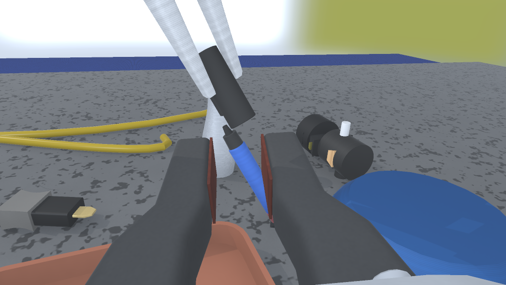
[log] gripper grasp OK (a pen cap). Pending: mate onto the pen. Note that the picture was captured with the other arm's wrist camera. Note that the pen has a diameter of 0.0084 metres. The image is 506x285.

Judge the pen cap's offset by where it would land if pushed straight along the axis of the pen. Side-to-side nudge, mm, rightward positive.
-9 mm
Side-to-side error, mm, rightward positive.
9 mm
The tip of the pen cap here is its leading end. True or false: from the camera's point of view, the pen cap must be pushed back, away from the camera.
True
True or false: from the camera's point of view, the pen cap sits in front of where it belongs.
True
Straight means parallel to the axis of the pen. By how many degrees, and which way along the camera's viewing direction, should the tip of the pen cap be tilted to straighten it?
9° away from the camera
